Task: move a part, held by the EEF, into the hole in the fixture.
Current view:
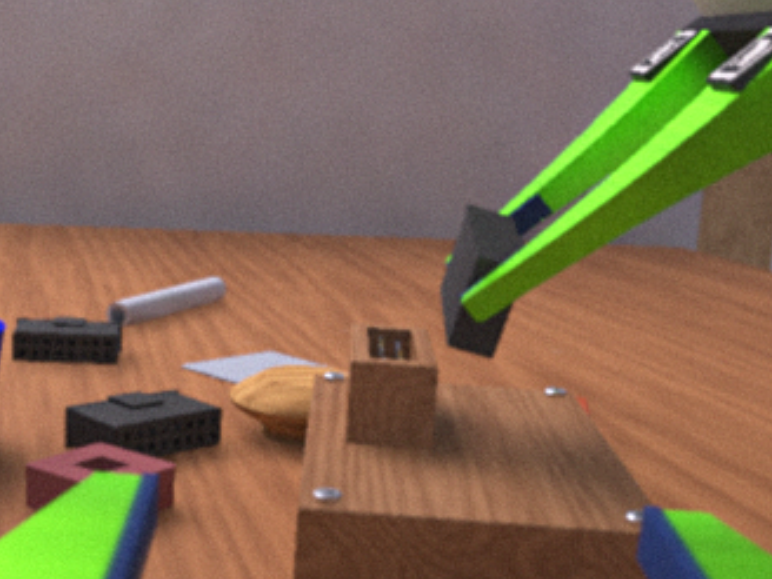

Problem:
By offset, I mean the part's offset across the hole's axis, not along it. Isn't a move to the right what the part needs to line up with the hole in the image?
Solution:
No

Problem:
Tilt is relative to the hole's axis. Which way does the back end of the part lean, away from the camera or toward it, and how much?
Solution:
Toward the camera, 11 degrees.

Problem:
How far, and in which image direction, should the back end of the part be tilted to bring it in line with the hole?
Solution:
13° to the left

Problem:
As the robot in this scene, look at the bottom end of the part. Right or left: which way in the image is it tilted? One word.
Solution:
left

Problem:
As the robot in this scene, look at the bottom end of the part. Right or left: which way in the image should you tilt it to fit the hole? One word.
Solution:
right
